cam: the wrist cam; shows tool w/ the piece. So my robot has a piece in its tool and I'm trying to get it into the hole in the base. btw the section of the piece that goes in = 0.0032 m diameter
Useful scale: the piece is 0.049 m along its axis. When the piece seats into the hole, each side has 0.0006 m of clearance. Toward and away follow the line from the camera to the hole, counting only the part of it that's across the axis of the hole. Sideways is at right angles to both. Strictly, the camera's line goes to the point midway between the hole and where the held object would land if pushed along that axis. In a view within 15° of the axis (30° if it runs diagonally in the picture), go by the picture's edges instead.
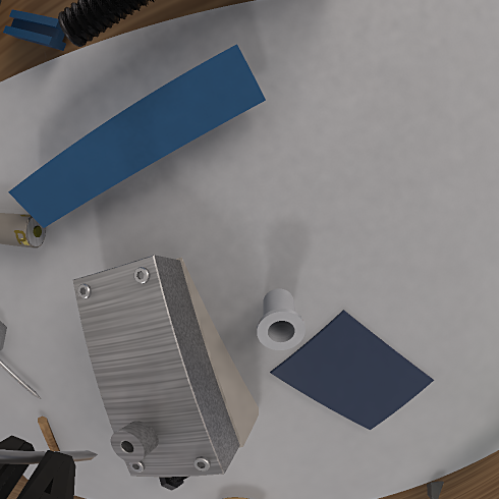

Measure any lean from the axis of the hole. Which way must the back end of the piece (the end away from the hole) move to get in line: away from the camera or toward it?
Away from the camera

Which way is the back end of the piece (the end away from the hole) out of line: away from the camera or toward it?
Toward it
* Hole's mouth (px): (127, 447)
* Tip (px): (96, 454)
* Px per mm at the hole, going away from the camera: 2.2
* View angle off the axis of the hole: 43°
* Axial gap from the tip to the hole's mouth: 10.6 mm
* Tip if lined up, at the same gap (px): (108, 459)
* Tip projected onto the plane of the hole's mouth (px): (116, 442)
